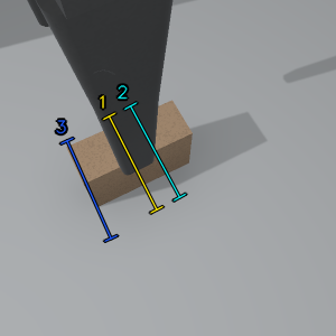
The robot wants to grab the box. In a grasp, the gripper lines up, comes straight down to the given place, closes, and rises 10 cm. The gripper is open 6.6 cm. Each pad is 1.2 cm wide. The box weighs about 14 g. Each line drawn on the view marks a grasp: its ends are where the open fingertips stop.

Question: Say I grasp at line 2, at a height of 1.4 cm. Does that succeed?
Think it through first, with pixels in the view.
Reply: Open fingertips: (130, 106) and (179, 197)
Way in: clear.
The fingers overlap it by 2.7 cm from their tips.
Width at the pads: 2.2 cm
Once gripped, the pads press on it head-on.
Weight: about 14 g
Center of mass: (133, 155), 1.3 cm horizontally from the middle of where it's gripped
The pads can hold that.
Answer: Yes
